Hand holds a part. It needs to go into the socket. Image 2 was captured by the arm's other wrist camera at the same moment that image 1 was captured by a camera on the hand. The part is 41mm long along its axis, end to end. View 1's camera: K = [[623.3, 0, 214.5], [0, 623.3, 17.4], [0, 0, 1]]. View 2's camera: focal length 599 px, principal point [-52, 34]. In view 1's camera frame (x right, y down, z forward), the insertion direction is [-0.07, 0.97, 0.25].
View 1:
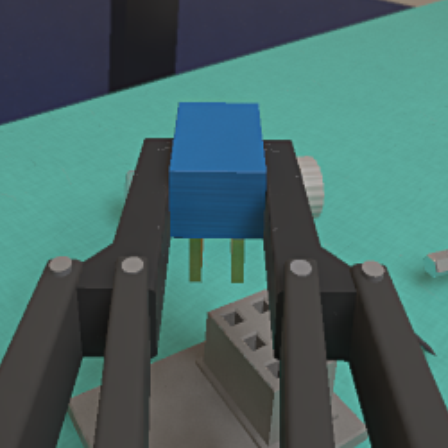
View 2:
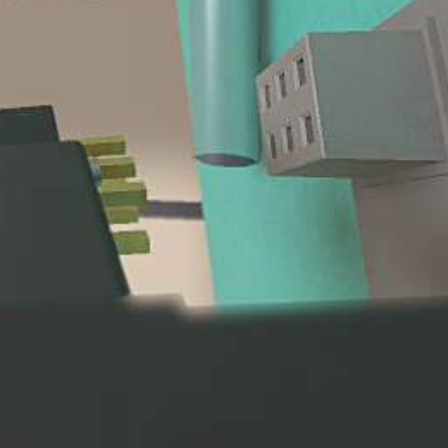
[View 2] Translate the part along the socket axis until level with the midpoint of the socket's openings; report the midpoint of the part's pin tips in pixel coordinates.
[281, 194]

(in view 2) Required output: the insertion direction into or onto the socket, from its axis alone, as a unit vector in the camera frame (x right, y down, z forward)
[0.98, -0.02, -0.21]

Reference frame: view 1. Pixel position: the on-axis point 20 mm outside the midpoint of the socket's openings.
[275, 281]

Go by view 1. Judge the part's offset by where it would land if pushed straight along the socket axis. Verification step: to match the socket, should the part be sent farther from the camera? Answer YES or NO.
YES

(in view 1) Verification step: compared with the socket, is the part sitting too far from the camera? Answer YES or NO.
NO

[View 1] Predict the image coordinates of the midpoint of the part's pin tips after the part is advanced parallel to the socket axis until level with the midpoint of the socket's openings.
[210, 335]

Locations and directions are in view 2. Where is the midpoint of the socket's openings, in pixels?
[283, 111]

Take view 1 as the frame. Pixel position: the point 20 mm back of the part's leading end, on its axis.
[217, 194]

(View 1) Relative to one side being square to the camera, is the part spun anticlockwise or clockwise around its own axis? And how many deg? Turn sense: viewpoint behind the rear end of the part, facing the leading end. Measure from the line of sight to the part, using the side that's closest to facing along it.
0°

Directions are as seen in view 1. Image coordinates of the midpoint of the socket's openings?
[269, 334]

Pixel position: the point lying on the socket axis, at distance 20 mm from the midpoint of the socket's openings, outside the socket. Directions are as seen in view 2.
[188, 110]

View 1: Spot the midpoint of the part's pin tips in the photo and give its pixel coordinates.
[216, 249]

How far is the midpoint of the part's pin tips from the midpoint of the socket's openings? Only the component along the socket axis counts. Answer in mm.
31.7 mm

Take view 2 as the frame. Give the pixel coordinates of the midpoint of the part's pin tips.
[135, 189]

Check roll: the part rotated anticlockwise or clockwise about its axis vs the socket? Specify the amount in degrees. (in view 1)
clockwise, 33°

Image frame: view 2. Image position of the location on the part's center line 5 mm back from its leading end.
[114, 191]

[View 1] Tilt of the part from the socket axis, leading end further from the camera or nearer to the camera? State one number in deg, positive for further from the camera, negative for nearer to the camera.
6

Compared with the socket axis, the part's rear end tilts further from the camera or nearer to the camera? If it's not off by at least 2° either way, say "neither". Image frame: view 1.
nearer

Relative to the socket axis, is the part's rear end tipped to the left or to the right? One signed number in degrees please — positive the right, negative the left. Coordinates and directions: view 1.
-3

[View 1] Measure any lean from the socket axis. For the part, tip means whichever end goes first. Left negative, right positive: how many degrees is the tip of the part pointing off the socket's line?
3°

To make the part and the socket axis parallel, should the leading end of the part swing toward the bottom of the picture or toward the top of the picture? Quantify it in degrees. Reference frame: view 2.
down, 6°

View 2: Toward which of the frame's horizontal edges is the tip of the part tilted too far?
Toward the top edge
